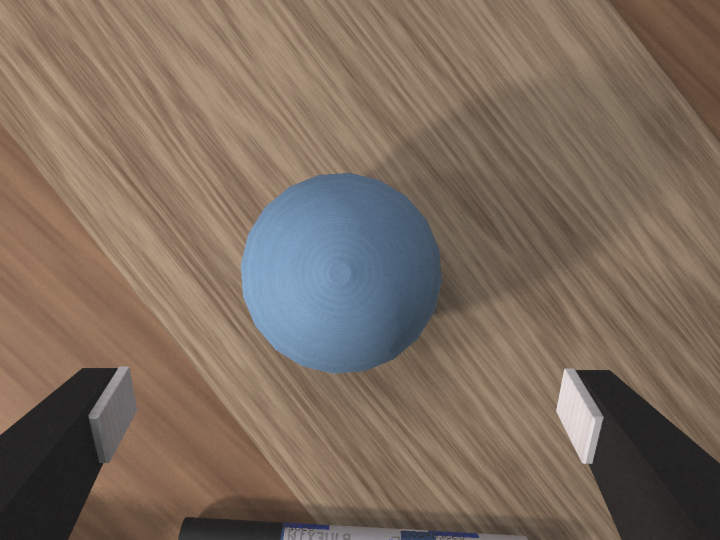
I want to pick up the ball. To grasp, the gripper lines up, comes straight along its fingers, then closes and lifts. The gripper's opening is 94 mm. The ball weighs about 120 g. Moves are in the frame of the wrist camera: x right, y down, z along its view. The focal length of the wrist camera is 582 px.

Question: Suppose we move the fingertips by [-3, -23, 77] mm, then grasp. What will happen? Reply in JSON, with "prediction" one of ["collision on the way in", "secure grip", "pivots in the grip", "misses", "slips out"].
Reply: {"prediction": "secure grip"}
